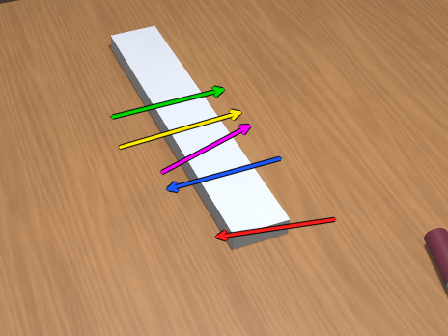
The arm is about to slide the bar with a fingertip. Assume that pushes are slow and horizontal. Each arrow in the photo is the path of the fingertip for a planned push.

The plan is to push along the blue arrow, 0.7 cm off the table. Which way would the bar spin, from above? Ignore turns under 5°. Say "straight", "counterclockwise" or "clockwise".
clockwise
